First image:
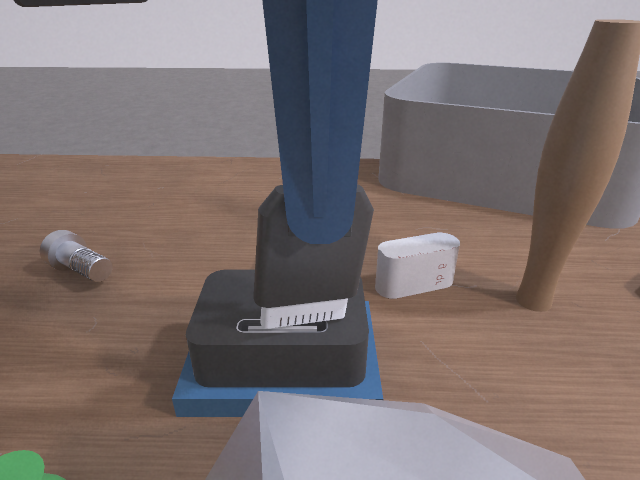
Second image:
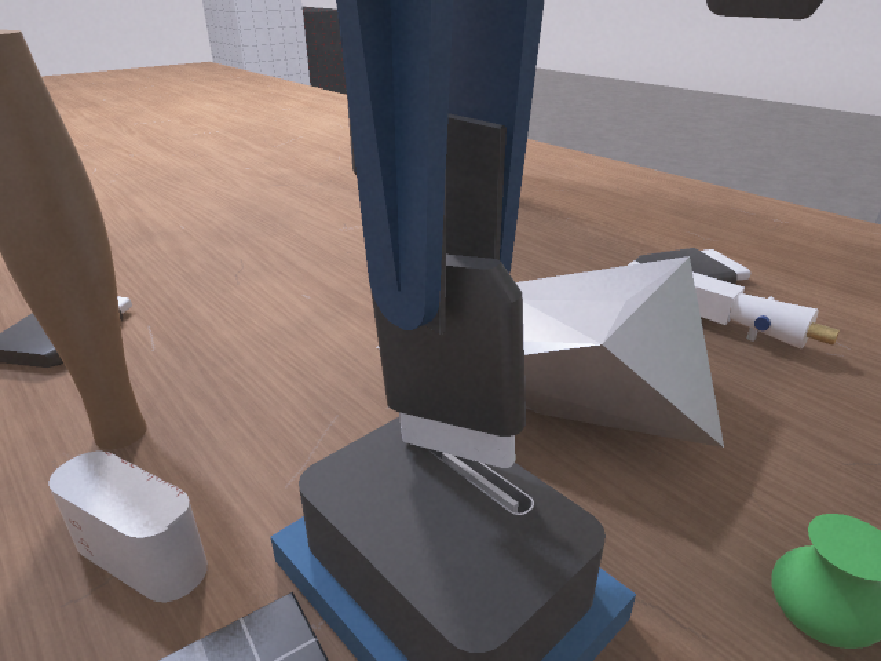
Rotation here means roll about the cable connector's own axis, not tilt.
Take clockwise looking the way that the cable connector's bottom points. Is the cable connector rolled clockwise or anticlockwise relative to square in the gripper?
Anticlockwise
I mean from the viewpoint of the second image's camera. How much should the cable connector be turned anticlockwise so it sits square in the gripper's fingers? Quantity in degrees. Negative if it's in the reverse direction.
-19
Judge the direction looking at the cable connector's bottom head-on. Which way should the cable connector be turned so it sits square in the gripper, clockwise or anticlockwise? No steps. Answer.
Anticlockwise
